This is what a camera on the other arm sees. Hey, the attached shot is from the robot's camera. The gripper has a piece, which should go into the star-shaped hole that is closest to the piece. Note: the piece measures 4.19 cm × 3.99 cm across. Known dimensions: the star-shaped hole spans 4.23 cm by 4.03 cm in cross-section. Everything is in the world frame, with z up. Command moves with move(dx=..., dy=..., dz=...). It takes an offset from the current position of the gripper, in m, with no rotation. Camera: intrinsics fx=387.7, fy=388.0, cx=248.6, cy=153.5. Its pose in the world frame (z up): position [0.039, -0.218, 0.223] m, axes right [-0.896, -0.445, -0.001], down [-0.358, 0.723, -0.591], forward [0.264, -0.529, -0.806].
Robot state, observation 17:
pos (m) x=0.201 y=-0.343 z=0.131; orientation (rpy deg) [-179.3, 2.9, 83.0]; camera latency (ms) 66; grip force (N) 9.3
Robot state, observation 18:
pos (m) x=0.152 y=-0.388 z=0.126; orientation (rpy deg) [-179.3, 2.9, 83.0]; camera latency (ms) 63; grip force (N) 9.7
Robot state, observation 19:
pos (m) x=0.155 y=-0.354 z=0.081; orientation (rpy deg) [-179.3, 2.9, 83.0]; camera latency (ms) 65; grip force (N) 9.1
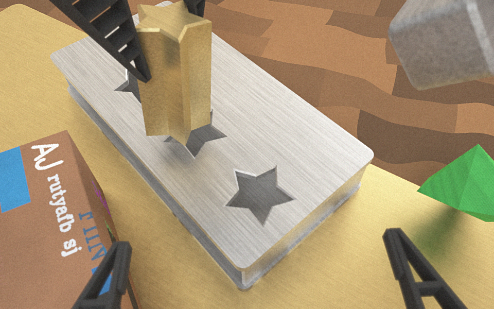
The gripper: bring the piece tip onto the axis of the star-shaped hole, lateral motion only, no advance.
move(dx=-0.006, dy=-0.009, dz=0.000)

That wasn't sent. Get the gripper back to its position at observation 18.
move(dx=-0.003, dy=-0.034, dz=0.045)
